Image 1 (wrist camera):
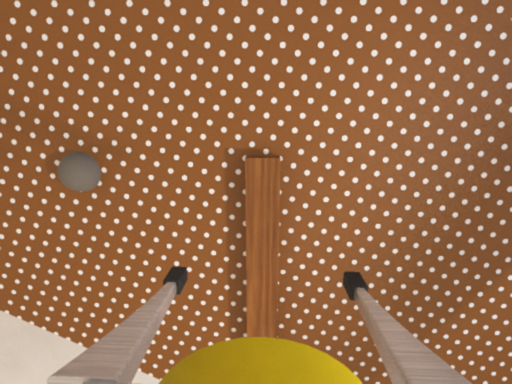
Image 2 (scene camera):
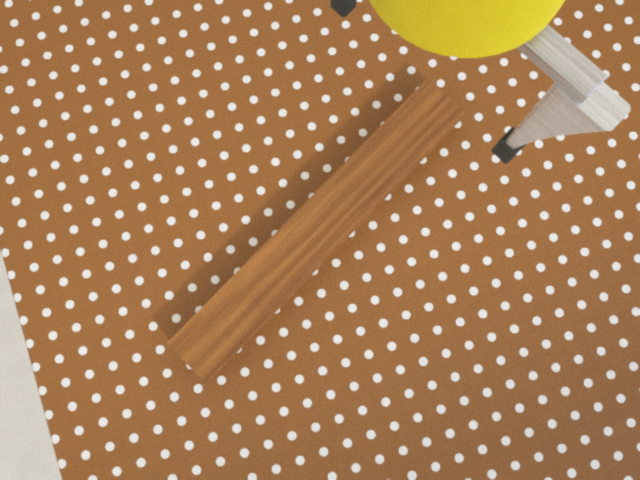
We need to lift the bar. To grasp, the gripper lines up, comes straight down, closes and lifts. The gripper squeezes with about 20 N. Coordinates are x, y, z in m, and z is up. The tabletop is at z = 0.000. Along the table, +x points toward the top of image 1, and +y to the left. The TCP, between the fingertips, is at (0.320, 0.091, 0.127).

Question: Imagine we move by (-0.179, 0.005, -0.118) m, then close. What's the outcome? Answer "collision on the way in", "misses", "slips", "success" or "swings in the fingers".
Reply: misses

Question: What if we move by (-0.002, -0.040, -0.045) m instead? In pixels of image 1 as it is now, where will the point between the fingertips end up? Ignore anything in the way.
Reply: (322, 245)

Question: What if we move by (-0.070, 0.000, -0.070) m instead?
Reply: (264, 308)

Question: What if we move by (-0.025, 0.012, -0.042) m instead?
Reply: (247, 276)

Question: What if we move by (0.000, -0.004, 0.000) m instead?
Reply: (271, 275)
